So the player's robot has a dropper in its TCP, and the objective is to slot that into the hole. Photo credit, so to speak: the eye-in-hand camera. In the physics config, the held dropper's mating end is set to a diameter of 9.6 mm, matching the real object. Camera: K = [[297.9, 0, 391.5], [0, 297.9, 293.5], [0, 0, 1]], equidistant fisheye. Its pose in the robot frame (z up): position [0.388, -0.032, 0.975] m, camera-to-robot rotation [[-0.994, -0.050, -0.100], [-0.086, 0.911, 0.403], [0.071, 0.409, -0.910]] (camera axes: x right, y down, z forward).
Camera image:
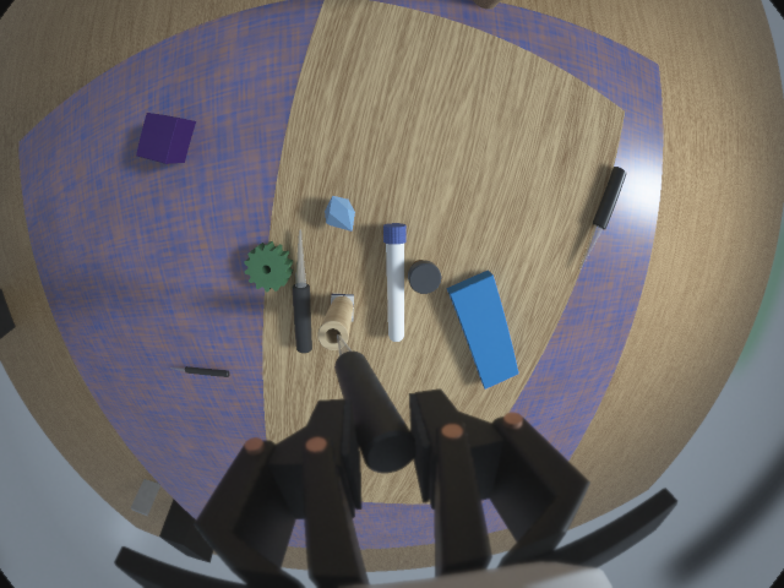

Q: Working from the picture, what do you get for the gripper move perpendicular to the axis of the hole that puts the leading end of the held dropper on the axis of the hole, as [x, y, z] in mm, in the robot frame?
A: [3.4, 1.1, 0.3]
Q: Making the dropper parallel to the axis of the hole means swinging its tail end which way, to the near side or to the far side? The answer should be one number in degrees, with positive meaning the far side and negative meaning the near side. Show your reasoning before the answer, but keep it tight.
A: Tip at (338, 335)
50 mm back along its center line: (351, 367)
If it were straight, that would be at (329, 371)
The difference has a component of 8.5 px to the near side
At about 1.96 px/mm, that's 8.5 / 1.96 = 4.3 mm
Its tail end leans asin(4.3 / 50) = 5° that way, so its tip points to the far side
Final answer: +5
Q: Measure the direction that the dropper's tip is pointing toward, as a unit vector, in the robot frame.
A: [0.20, 0.26, -0.94]
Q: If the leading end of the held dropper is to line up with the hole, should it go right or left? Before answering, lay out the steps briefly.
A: Tip at (338, 335), hole at (333, 336)
Gap along the axis ≈ 1.6 mm
Pushed straight in, it lands at (338, 334)
Its miss has a component of 4.9 px right
Scale that way ≈ 1.62 px/mm
Offset = 4.9 / 1.62 = 3.0 mm
Final answer: left
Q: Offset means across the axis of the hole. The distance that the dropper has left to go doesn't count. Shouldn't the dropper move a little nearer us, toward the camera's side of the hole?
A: No
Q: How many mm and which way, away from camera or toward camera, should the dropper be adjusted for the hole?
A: 1.9 mm away from the camera.
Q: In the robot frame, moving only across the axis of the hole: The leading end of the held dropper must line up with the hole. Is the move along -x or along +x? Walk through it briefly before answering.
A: Move right ≈ -3.0 mm, along [-0.97, 0.23, 0.05]
Move to the far side ≈ 1.9 mm, along [0.24, 0.95, 0.22]
x: -3.0 × -0.97 + 1.9 × 0.24 = 3.4 mm
Final answer: +x
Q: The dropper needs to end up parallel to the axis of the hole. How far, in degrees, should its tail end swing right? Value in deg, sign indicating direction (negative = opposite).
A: -11
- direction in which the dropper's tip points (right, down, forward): [-0.29, -0.16, 0.94]
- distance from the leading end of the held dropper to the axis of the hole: 3.6 mm
